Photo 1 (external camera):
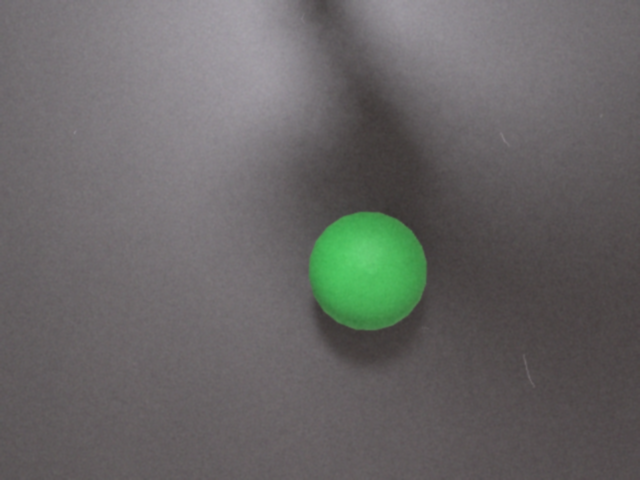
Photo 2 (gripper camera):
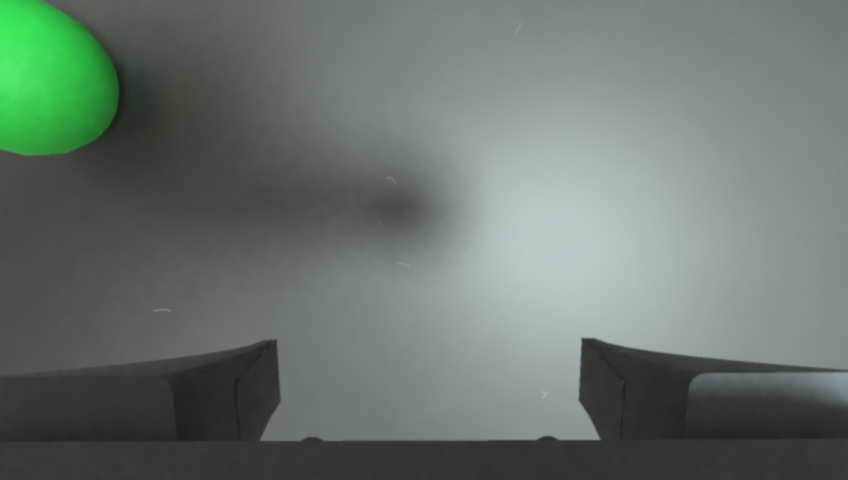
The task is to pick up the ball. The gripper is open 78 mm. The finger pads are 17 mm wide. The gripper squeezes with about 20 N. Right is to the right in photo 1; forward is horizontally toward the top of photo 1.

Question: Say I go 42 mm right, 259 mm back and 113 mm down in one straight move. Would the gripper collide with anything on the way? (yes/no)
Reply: yes
